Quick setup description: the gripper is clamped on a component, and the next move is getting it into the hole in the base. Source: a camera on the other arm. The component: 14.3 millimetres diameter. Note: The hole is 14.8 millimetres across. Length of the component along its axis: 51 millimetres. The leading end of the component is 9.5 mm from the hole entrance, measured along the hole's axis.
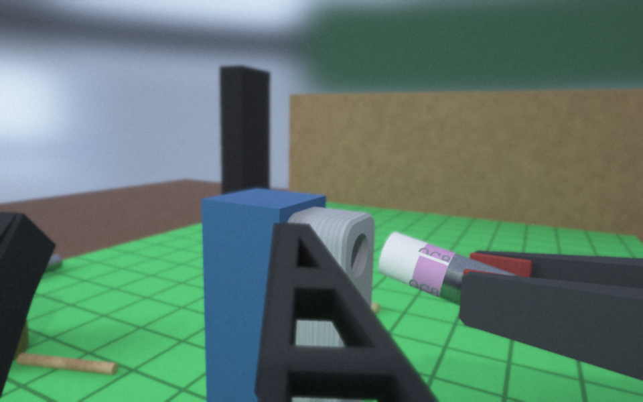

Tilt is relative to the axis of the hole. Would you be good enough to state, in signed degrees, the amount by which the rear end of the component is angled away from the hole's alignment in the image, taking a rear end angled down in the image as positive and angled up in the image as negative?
+11°

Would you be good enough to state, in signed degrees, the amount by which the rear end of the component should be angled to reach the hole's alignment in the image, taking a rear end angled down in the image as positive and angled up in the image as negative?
-11°
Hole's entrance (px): [359, 255]
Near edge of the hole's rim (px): [351, 254]
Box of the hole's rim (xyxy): [351, 233, 368, 277]
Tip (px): [387, 252]
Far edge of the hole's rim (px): [367, 256]
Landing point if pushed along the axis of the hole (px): [360, 248]
